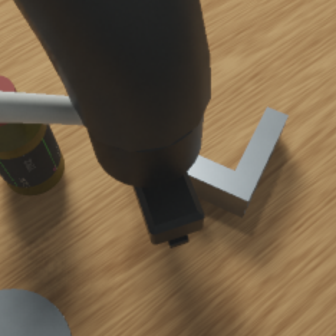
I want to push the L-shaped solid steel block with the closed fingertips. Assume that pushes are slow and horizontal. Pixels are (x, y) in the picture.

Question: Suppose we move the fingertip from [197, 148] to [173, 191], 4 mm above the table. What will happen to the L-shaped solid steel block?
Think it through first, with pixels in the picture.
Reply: In the picture, it goes mostly down.
The center of mass is at [230, 167]. Projected to the push's height, it's at [229, 173].
The push's line passes left of the center of mass.
Pushing down, left of the center of mass, turns it counterclockwise.
Answer: It slides, and turns counterclockwise by about 30° (seen from above).
